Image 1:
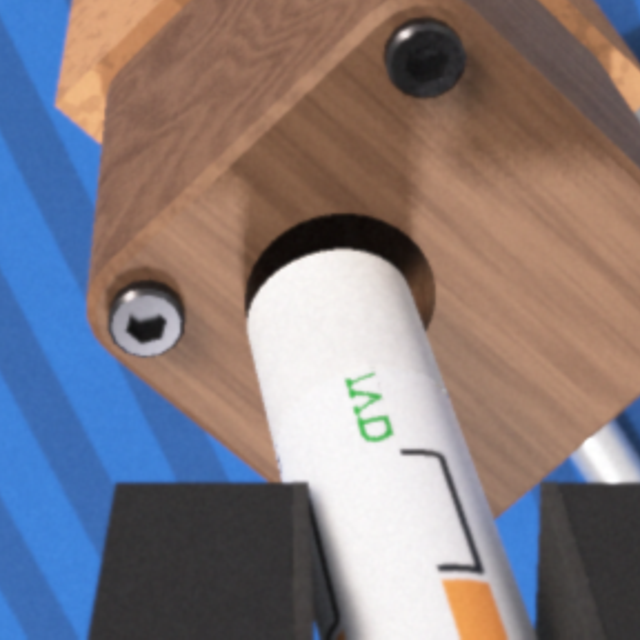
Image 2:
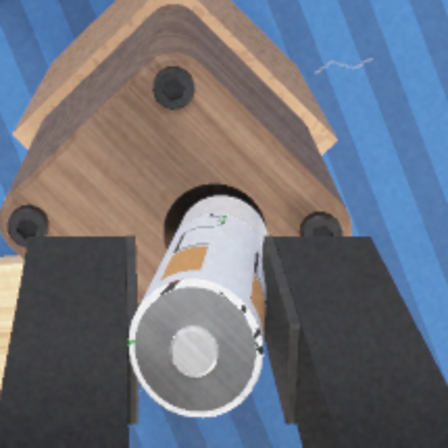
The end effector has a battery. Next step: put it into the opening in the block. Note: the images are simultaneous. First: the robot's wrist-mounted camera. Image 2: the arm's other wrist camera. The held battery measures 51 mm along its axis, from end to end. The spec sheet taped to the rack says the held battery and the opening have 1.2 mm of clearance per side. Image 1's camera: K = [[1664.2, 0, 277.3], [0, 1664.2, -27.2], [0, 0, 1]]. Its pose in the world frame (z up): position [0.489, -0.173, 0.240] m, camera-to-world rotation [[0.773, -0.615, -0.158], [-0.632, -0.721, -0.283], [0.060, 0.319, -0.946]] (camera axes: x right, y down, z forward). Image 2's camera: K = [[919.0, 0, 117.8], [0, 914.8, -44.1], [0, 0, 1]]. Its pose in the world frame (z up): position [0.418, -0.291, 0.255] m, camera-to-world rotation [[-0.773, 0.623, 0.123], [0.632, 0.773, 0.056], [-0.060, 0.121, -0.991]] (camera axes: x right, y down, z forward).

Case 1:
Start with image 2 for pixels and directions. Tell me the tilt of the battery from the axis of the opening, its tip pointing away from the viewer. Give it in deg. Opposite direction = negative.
12
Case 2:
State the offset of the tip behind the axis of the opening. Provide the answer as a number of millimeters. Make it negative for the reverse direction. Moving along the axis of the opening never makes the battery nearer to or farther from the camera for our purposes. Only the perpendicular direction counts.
0.3
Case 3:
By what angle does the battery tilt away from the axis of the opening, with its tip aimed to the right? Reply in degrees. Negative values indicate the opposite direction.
5
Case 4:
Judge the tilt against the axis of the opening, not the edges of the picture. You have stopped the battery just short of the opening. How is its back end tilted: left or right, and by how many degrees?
Left, 5°
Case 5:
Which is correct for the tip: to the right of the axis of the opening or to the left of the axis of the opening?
Right
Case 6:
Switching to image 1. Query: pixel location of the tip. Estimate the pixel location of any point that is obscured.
(329,313)
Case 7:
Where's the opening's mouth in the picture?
(340,299)
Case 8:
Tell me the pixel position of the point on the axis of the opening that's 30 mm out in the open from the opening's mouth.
(381,515)
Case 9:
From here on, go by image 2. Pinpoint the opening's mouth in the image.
(214,233)
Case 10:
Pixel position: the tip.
(223,240)
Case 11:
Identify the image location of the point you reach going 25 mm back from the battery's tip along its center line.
(211,284)
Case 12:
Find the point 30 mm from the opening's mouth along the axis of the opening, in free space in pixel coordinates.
(225,330)
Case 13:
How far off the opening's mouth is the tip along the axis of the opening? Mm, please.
2.5 mm
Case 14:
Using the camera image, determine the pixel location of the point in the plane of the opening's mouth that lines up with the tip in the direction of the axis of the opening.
(222,234)
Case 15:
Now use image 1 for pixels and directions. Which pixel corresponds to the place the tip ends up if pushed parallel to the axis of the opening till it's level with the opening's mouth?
(326,298)
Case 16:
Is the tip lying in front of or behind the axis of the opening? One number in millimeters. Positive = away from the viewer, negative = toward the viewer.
-0.4
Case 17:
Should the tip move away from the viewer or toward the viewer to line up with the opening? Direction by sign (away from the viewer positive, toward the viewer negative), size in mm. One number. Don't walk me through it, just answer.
0.4
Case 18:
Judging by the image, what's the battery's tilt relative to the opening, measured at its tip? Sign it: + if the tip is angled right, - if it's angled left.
-5°
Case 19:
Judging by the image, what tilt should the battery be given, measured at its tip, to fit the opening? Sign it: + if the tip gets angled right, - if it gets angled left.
5°
